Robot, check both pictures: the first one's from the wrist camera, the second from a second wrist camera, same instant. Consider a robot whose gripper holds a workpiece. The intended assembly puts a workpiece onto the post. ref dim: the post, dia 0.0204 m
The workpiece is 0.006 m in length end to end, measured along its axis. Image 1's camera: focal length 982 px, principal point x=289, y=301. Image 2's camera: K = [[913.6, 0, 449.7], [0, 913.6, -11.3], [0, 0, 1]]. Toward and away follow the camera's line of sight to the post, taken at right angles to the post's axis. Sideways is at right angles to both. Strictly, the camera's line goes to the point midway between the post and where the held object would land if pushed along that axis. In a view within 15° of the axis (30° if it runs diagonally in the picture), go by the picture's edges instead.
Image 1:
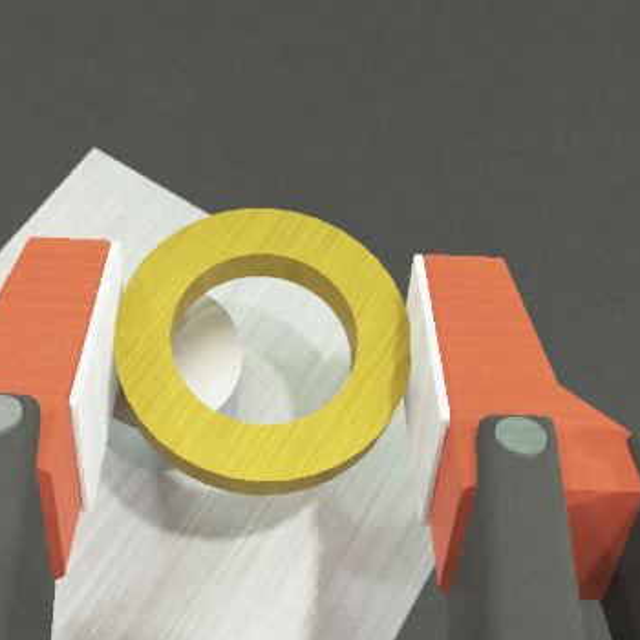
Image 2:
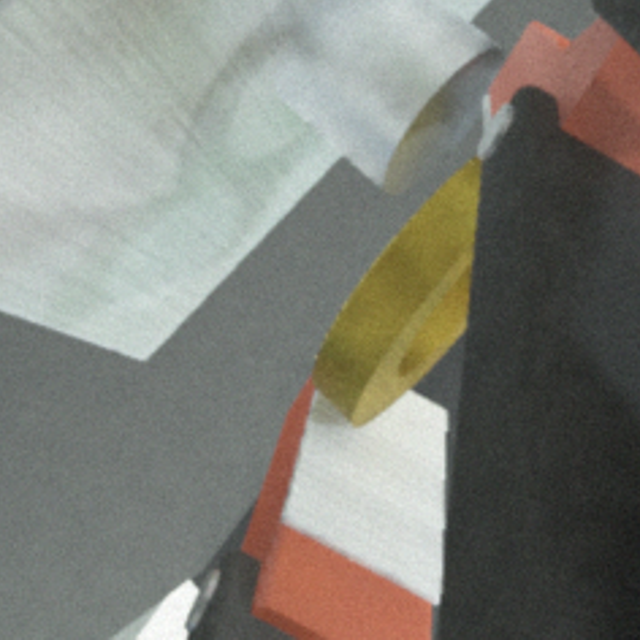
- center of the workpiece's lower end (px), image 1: x=261, y=355
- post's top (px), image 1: x=161, y=354
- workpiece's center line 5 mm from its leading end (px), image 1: x=264, y=338
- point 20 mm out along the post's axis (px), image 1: x=156, y=280
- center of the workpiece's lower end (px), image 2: x=426, y=256
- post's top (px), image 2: x=447, y=121
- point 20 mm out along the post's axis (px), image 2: x=591, y=240
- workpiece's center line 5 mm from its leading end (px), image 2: x=461, y=288
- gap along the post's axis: 7.4 mm
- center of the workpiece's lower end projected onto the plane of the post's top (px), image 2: x=377, y=212
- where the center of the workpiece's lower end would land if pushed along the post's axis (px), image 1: x=258, y=379

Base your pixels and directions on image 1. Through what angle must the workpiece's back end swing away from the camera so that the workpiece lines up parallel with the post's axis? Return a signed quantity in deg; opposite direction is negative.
0

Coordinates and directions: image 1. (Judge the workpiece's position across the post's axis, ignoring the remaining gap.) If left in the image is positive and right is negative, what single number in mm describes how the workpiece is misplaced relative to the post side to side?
-12.2 mm

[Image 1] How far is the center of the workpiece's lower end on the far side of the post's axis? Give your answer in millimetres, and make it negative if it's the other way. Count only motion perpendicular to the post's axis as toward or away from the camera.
-3.0

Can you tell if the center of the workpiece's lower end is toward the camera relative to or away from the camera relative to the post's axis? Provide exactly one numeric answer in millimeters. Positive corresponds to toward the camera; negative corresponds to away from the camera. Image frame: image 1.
3.0
